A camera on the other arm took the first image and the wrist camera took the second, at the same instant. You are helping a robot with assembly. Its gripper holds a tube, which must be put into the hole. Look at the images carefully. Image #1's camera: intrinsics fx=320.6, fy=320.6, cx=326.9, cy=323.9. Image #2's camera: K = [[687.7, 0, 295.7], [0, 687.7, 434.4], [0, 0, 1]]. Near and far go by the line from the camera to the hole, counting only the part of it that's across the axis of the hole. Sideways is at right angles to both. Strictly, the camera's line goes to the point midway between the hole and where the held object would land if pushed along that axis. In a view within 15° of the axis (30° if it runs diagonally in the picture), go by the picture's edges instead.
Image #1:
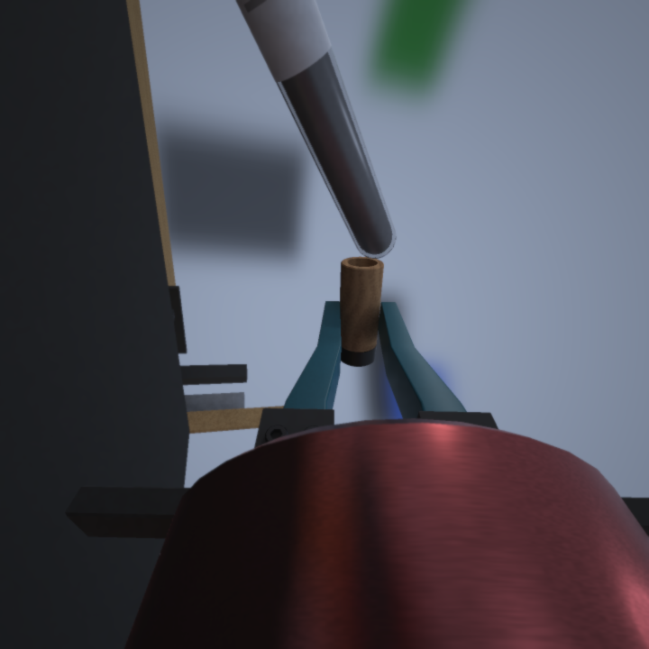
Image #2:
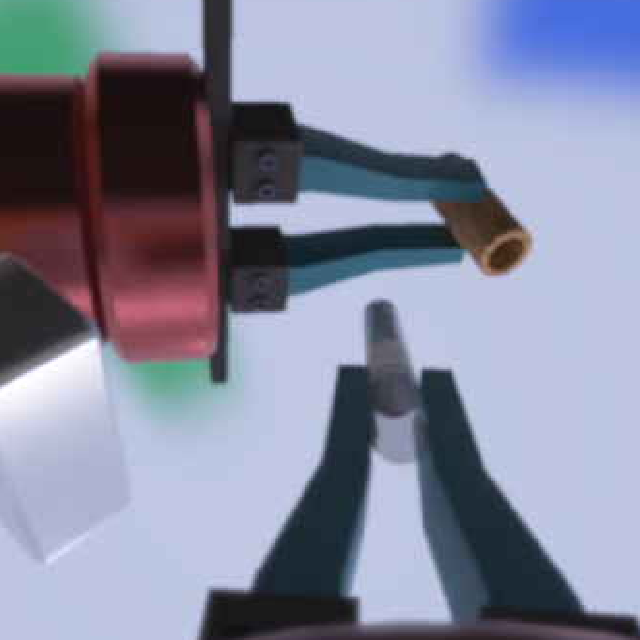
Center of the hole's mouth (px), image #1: (362, 262)
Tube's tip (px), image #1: (381, 252)
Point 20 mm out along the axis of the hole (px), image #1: (365, 204)
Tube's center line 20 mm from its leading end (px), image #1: (346, 169)
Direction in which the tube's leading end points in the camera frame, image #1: [0.42, 0.57, 0.71]
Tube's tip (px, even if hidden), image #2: (379, 312)
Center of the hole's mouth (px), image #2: (506, 254)
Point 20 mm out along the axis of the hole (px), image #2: (543, 300)
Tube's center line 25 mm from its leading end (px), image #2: (385, 343)
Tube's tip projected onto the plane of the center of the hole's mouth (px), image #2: (357, 273)
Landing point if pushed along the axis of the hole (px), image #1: (375, 315)
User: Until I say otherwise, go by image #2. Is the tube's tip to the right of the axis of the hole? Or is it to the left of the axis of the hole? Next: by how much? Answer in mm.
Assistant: 34.3 mm left
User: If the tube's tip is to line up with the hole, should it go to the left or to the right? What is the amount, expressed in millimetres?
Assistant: 34.3 mm right
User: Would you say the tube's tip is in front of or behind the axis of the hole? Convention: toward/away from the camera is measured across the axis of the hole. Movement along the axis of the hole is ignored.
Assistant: In front
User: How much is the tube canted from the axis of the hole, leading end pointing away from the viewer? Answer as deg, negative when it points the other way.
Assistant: +34
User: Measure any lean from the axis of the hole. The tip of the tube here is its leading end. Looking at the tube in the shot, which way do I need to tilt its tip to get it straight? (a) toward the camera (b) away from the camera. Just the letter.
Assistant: a
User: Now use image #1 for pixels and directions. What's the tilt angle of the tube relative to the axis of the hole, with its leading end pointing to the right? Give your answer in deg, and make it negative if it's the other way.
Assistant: +22
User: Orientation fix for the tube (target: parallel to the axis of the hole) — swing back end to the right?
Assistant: Yes
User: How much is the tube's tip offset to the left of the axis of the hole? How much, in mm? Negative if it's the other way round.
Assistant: -5.0
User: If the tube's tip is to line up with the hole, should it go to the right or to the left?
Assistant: Left
